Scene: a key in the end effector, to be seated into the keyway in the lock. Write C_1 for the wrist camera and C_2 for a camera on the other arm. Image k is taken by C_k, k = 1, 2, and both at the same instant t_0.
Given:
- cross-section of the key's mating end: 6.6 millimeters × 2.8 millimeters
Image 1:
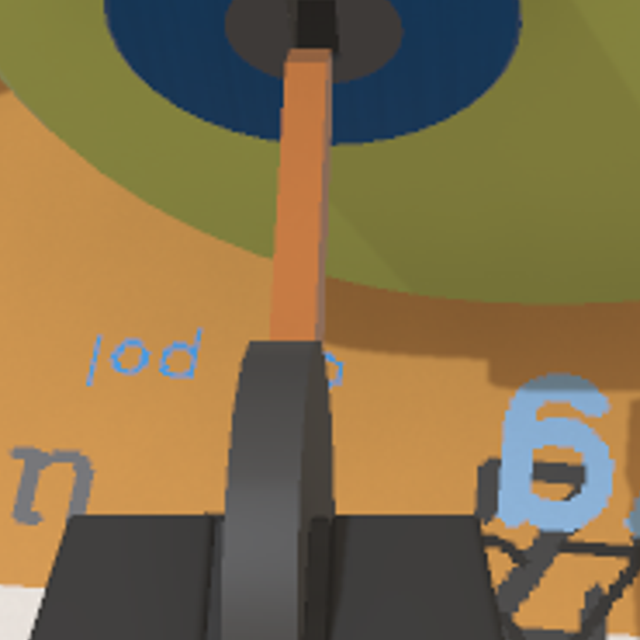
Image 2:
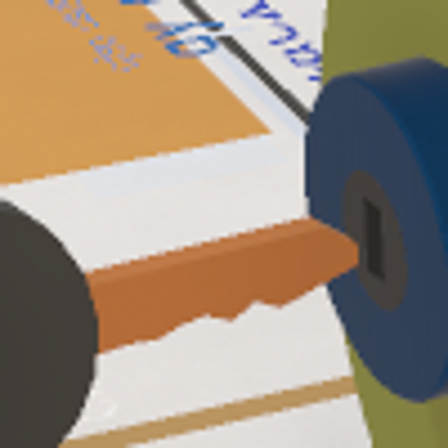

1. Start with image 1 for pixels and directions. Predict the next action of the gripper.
It's lined up and straight, so guide it straight in.
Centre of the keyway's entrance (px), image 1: [313, 30]
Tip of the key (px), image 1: [311, 57]
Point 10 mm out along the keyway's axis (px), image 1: [307, 147]
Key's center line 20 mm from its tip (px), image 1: [299, 308]
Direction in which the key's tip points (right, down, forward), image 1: [-0.01, -0.84, 0.54]
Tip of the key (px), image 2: [350, 248]
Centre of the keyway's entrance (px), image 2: [374, 240]
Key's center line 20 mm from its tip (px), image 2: [136, 303]
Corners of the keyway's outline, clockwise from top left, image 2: [363, 196], [380, 209], [385, 284], [368, 270]
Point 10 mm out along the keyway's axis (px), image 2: [269, 267]
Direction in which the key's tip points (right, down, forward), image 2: [0.86, -0.24, 0.44]
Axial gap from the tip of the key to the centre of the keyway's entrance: 2.3 mm
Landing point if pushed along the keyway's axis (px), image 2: [374, 242]
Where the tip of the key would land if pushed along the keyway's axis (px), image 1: [312, 32]

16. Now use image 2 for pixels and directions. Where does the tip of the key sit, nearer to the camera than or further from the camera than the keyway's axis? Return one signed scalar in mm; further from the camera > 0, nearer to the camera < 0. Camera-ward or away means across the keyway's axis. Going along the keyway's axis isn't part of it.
+0.2
